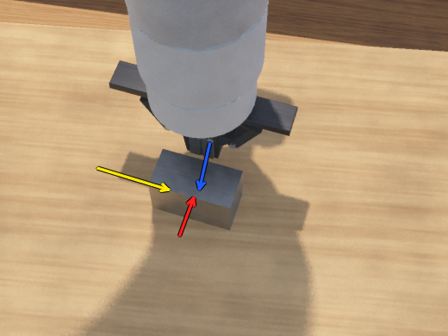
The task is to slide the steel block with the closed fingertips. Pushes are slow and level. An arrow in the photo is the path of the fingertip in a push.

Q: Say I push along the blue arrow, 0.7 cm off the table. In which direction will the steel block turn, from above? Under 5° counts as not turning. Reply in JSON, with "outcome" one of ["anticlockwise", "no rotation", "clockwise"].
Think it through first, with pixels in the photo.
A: The push goes from [209, 143] to [199, 188].
In the photo, it goes mostly down.
The center of mass is at [196, 189]. Projected to the push's height, it's at [197, 197].
The push's line passes through the center of mass.
Pushing down, through the center of mass, slides it with almost no turn.
Answer: {"outcome": "no rotation"}
